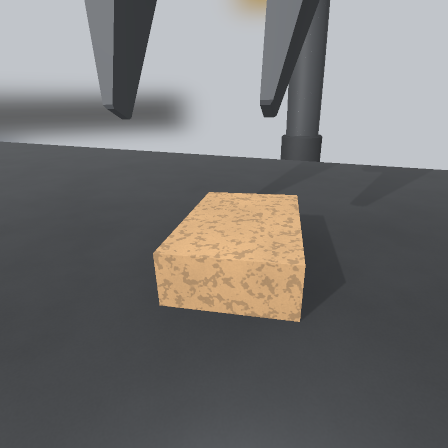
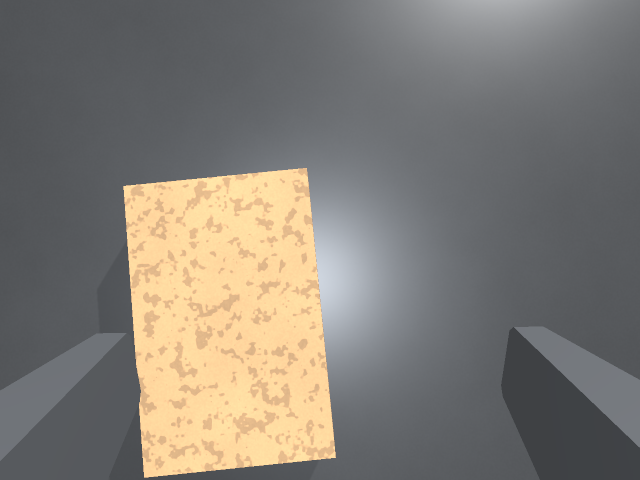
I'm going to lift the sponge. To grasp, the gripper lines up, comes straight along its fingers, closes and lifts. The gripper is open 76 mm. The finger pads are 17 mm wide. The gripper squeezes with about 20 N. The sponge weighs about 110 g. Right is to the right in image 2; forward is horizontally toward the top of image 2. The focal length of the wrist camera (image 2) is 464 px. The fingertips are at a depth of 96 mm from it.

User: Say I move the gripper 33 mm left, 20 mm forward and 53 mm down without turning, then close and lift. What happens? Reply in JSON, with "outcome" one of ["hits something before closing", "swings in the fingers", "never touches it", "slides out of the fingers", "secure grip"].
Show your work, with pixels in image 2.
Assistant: Open fingertips: (100, 268) and (336, 265)
Their height above the table: 25 mm
Way in: clear.
The fingers overlap it by 5 mm from their tips.
Width at the pads: 60 mm
Once gripped, the pads press on it about 10° from head-on.
Weight: about 110 g
Center of mass: (234, 315)
The pads can hold that.
Answer: {"outcome": "secure grip"}
